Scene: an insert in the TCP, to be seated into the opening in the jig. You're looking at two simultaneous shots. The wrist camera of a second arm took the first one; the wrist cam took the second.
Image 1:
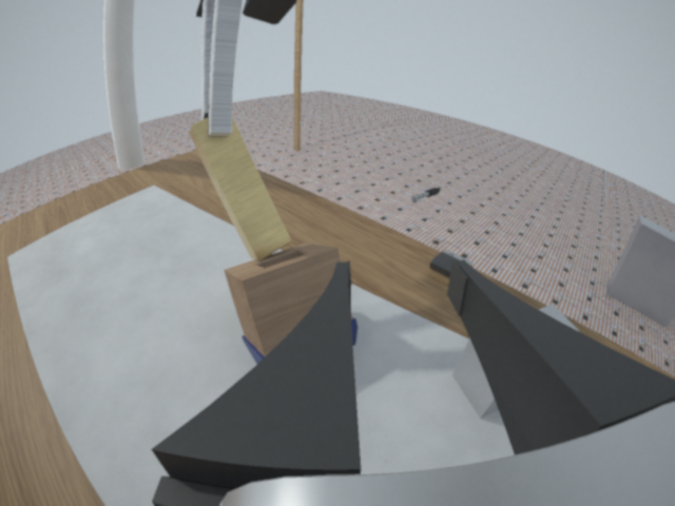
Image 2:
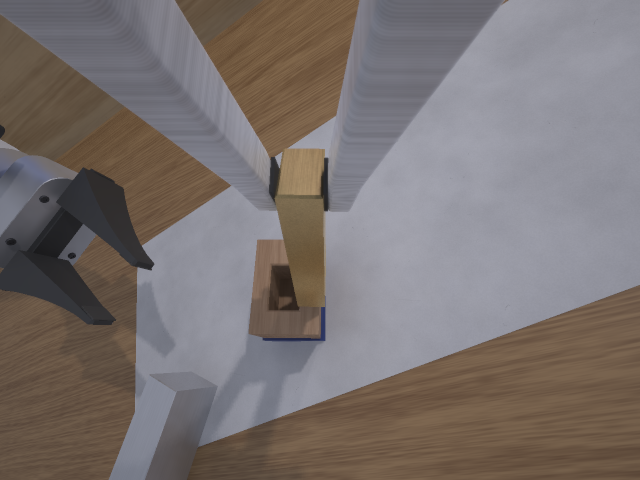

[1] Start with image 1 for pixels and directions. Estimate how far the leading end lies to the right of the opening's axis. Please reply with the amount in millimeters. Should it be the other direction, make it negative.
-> -4.8

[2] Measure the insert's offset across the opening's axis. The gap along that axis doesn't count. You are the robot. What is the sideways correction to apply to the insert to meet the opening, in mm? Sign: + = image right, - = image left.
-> +4.8 mm

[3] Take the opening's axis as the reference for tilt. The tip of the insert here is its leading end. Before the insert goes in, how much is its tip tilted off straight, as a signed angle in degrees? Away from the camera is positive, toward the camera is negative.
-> +4°

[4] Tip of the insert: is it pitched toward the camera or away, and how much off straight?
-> Away, 4°

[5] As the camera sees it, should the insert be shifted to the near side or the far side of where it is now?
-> the near side

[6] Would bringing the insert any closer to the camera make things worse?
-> No
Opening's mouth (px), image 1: [281, 258]
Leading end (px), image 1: [271, 250]
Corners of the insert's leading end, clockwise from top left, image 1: [253, 258], [282, 241], [290, 242], [259, 261]
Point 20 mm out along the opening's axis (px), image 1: [273, 225]
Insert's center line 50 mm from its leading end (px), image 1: [236, 180]
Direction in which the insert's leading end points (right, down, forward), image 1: [0.39, 0.86, 0.33]
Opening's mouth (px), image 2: [284, 286]
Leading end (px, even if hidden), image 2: [312, 287]
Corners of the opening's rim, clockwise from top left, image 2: [271, 265], [300, 265], [299, 310], [267, 310]
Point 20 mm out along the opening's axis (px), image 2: [279, 279]
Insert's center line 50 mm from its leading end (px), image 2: [308, 239]
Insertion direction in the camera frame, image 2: [0.02, 0.36, 0.93]
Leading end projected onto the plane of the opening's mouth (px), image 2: [312, 288]
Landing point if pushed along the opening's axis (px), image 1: [272, 254]

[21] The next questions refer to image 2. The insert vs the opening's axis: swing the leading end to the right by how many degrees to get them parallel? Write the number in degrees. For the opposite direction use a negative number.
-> 0
